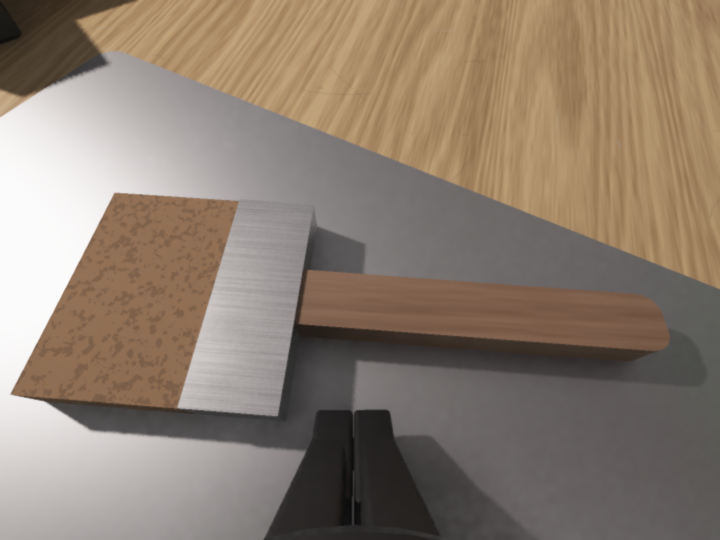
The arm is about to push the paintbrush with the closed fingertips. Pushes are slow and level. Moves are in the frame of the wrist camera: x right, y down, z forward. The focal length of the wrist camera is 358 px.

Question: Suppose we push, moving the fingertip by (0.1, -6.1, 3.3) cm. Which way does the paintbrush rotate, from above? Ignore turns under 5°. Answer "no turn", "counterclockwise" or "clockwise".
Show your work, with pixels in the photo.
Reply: The push goes from (353, 423) to (359, 217).
In the photo, it goes mostly up.
The center of mass is at (284, 301).
The push's line passes right of the center of mass.
Pushing up, right of the center of mass, turns it counterclockwise.
Answer: counterclockwise
